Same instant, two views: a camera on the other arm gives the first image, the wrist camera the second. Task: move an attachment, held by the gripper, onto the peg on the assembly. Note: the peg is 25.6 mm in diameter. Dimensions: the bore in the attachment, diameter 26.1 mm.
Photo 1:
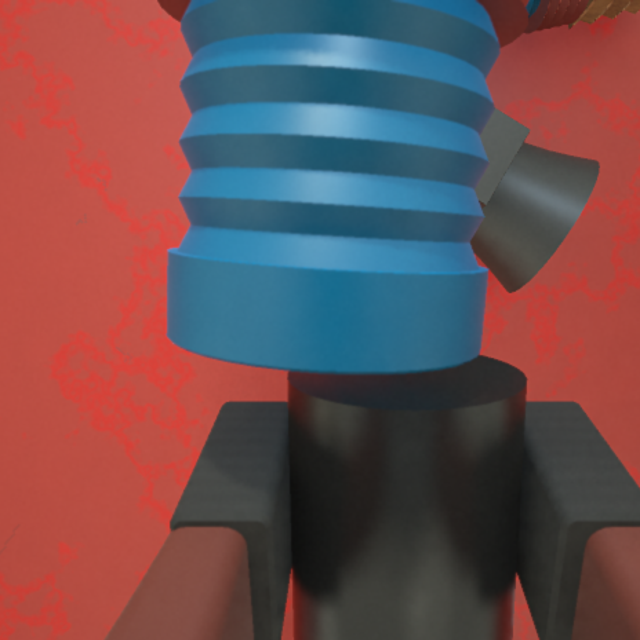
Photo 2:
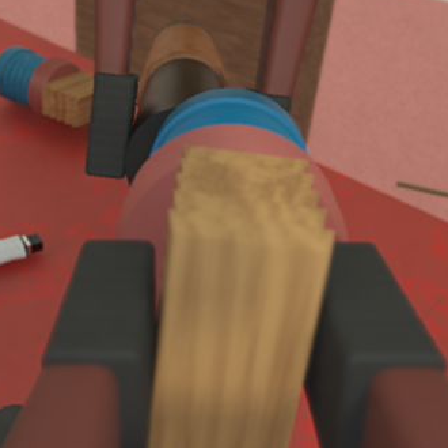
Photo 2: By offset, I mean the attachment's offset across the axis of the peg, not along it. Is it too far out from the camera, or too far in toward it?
Too far in toward the camera, 1.0 mm.
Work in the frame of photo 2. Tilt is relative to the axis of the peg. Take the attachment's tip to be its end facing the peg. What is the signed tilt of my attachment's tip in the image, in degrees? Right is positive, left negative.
4°
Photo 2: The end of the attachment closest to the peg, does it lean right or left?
It leans right.
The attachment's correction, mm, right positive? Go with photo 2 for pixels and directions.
-9.0 mm
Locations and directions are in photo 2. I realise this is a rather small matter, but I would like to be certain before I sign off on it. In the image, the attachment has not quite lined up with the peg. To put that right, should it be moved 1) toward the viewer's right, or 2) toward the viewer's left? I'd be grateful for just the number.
2
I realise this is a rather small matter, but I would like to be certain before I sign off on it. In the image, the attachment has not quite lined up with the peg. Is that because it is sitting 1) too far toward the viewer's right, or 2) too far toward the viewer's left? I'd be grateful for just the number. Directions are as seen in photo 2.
1
